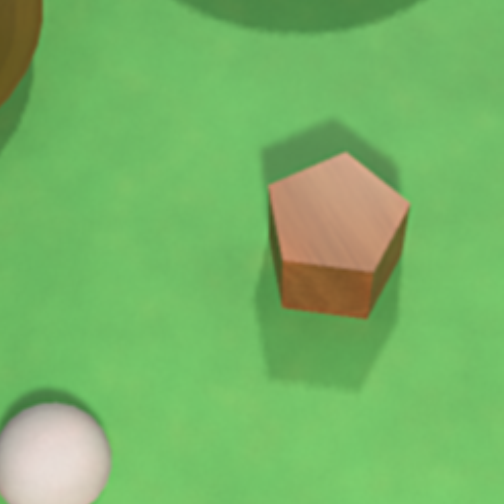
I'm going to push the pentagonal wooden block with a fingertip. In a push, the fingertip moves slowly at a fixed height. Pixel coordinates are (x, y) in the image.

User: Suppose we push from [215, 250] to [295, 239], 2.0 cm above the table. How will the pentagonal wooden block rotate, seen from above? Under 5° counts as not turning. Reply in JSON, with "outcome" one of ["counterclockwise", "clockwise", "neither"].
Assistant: {"outcome": "neither"}
